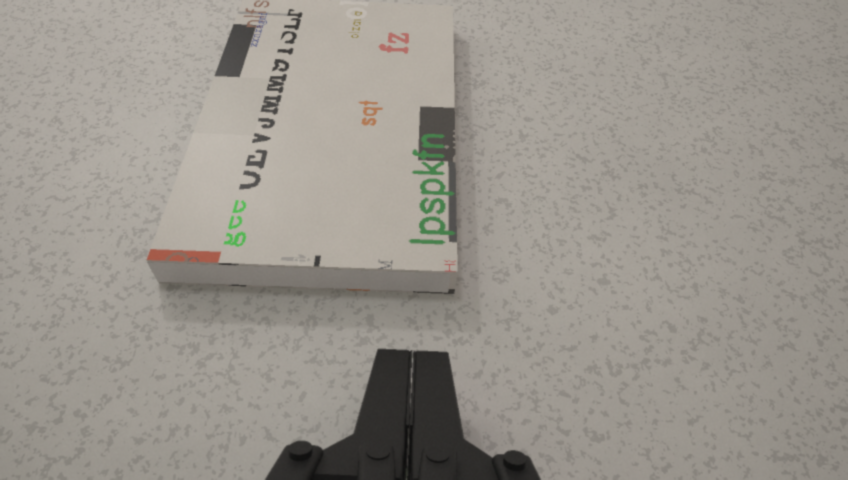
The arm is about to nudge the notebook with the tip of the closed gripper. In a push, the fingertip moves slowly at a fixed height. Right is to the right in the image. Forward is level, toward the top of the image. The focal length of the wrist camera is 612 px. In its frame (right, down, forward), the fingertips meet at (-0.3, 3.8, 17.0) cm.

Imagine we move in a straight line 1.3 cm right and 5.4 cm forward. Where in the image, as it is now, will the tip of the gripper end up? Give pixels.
(453, 226)

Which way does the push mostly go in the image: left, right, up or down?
up

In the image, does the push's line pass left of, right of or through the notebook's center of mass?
Right of it

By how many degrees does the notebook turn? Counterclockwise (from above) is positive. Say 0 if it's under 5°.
9

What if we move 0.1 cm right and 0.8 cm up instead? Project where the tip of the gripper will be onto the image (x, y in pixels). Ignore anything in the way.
(414, 364)
